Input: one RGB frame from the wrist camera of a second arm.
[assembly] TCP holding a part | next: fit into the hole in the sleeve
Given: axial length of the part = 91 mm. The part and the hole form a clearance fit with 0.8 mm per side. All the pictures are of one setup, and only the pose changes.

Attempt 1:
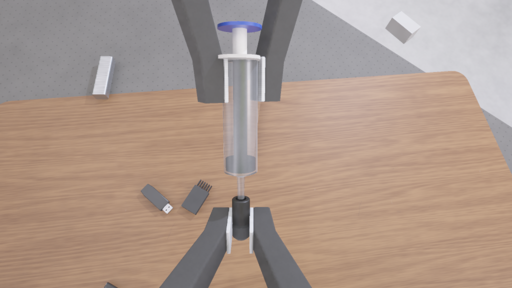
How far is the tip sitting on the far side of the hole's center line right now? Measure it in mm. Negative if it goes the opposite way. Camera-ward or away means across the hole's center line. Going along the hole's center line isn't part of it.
0.0

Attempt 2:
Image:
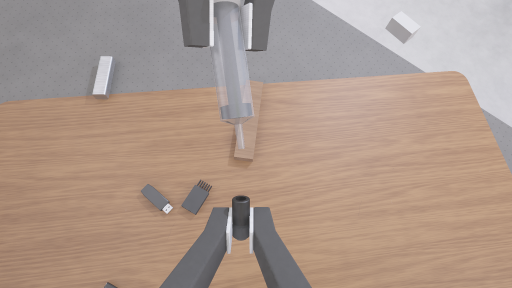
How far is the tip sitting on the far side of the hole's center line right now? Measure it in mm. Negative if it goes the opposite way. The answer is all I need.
-1.4

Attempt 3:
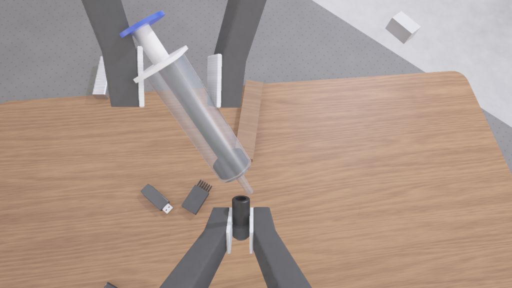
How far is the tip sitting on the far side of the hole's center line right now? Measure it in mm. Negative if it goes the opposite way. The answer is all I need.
-10.8

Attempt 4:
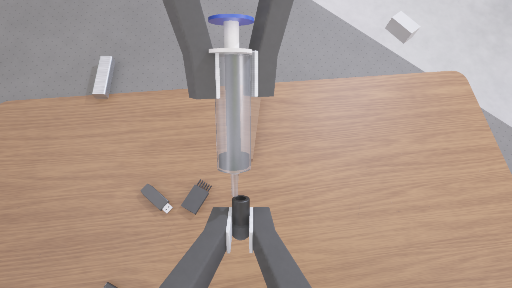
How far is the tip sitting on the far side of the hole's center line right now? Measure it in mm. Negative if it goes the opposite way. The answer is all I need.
-1.8
